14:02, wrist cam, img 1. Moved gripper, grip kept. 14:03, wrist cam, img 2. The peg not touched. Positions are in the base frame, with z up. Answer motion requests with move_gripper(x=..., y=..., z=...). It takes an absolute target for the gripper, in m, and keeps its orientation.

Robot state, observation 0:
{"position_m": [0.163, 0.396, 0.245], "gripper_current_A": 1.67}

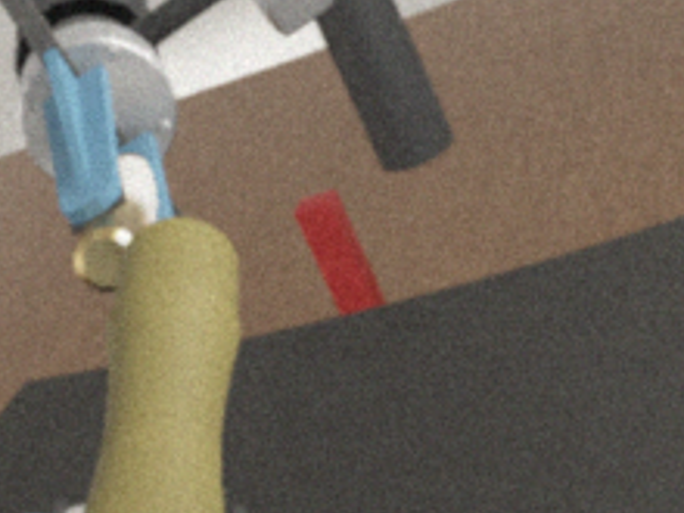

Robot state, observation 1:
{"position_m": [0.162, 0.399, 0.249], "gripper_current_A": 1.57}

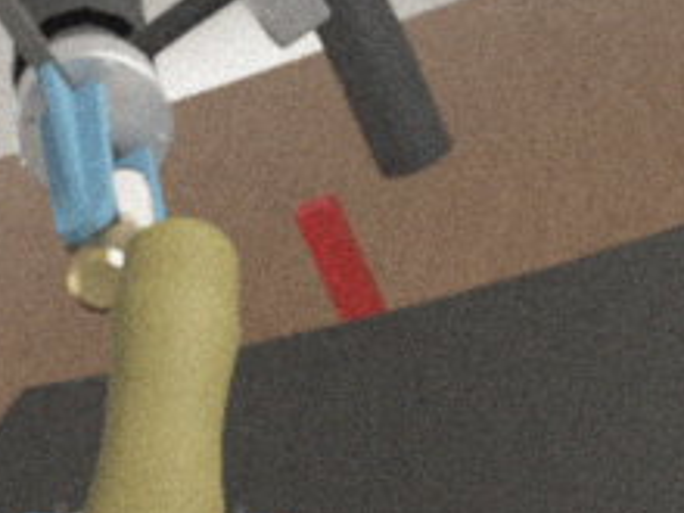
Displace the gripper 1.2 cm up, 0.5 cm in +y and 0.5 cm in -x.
move_gripper(x=0.157, y=0.404, z=0.261)
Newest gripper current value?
1.57 A
